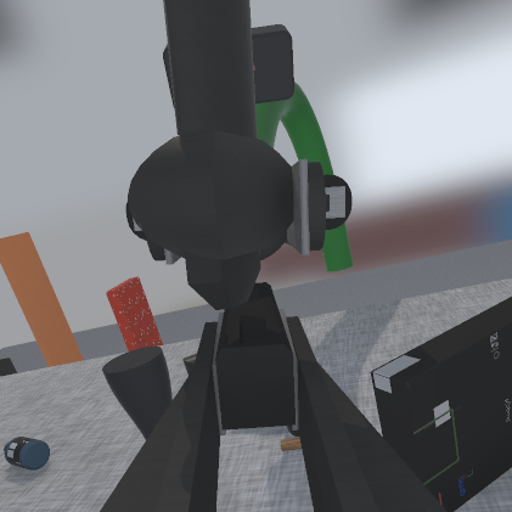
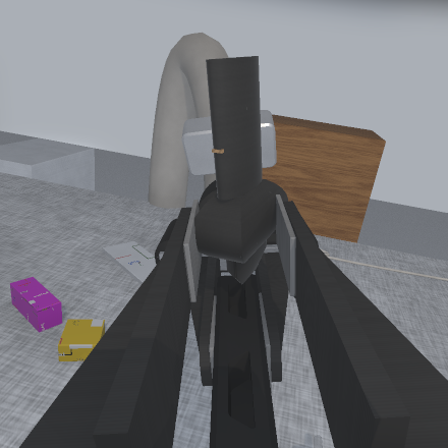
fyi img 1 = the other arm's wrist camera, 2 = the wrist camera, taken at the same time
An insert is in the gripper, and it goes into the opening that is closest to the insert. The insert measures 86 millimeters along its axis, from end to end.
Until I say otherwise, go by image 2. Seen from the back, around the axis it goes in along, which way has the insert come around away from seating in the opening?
Clockwise

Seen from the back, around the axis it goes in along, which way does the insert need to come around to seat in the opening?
Counterclockwise

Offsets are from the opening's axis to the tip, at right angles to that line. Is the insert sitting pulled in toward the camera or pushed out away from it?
Pushed out away from the camera, 4 mm.

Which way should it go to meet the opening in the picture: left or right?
Left

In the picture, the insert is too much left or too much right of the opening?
Too much right
